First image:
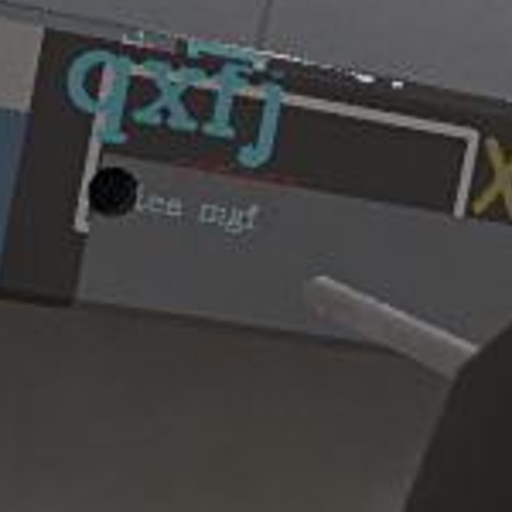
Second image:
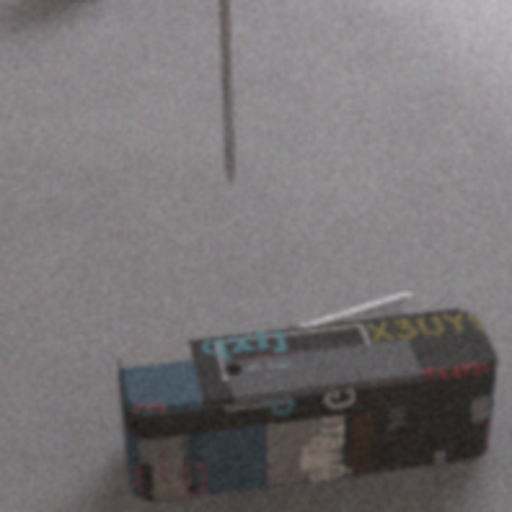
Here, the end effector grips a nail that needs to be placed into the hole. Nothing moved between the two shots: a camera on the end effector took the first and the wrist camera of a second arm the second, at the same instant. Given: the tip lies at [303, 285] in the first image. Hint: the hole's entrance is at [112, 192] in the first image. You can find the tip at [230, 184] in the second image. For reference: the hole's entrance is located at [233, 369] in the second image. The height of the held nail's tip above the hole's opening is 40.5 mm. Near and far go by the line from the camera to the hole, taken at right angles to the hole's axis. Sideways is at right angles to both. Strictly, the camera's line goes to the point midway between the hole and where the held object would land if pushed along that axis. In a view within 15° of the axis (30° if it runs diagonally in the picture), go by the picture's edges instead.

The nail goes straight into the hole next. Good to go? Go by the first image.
Yes. It's lined up and straight, so guide it straight in.
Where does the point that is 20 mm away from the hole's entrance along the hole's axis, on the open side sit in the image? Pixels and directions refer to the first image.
[194, 230]
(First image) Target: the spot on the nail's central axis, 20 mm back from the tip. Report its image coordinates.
[428, 345]
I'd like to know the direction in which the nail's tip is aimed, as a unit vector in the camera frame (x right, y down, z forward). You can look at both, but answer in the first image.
[-0.45, -0.15, 0.88]
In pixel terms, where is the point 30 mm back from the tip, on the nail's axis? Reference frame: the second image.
[225, 22]
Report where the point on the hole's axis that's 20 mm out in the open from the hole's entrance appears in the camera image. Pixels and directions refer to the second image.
[230, 281]
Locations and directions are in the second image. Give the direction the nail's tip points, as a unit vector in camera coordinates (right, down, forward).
[0.02, 0.81, 0.58]
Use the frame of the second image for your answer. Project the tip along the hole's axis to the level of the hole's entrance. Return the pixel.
[236, 370]
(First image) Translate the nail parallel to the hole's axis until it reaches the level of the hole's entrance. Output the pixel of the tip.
[119, 198]
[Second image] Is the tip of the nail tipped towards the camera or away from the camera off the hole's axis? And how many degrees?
0°
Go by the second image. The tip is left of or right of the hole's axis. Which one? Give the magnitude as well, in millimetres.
right, 0.6 mm
